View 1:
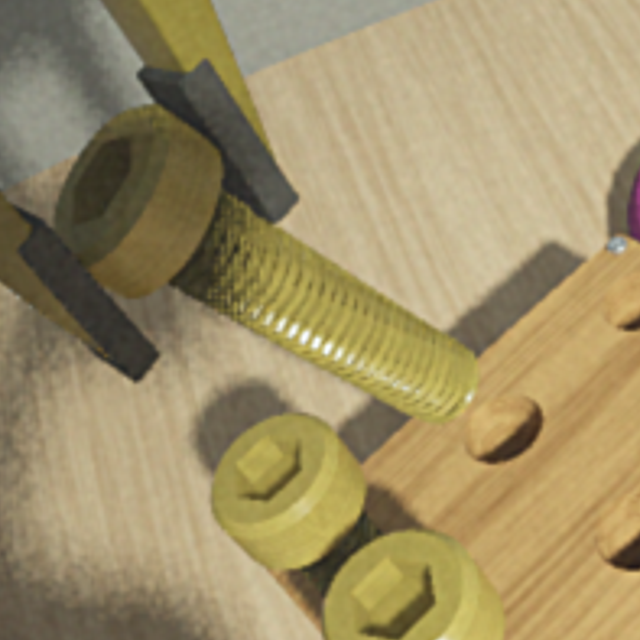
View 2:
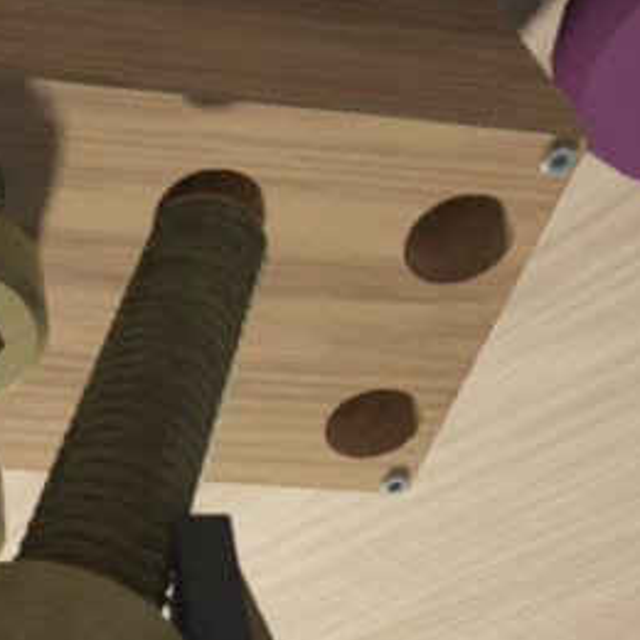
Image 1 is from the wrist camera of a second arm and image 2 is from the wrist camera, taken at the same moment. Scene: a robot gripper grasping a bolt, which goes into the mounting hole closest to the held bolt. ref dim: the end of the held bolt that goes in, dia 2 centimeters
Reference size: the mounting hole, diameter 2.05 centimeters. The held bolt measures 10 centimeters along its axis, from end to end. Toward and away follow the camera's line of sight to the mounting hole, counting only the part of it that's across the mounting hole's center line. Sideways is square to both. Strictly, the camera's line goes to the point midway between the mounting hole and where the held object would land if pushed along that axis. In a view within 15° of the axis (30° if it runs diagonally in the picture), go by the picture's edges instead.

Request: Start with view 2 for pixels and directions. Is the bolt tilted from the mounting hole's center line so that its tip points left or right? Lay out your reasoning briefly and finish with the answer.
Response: Tip at (209, 241)
50 mm back along its center line: (138, 445)
If it were straight, that would be at (270, 459)
The difference has a component of 123.1 px left
At about 7.4 px/mm, that's 123.1 / 7.4 = 16.6 mm
Its rear end leans asin(16.6 / 50) = 19° that way, so its tip points right
Answer: Right
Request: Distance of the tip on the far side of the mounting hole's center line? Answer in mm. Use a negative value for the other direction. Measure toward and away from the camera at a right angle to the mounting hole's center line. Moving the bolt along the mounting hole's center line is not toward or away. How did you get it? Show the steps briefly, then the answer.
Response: View 2: tip at (209, 241), mounting hole at (209, 217)
View 1: tip at (446, 385), mounting hole at (502, 428)
Let g be the gap along the axis, d the offset away from view 2's camera, and s the offset to the right in view 2
s ≈ -1.1 mm
In view 2 it looks 3.8 mm out along the axis: 0.6 g + 0.8 d = 3.8
In view 1 it looks 15.1 mm out along the axis: 0.69 g - 0.52 d + 0.5 s = 15.1
Solving: g = 16.8 mm, d = -7.8 mm
Answer: -7.8
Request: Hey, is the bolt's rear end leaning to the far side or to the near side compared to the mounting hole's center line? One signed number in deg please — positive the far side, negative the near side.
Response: -7
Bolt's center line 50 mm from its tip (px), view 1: (295, 297)
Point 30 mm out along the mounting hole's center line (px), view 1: (453, 345)
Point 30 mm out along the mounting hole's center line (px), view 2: (240, 324)
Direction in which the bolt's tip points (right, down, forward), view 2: [0.30, -0.64, 0.70]
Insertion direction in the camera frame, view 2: [-0.05, -0.68, 0.73]
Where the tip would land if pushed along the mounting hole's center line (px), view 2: (194, 185)
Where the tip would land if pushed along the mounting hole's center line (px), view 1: (473, 429)
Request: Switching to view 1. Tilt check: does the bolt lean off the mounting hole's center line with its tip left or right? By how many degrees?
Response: Right, 19°
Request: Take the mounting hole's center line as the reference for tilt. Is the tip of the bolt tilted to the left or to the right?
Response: The tip is tilted to the right.
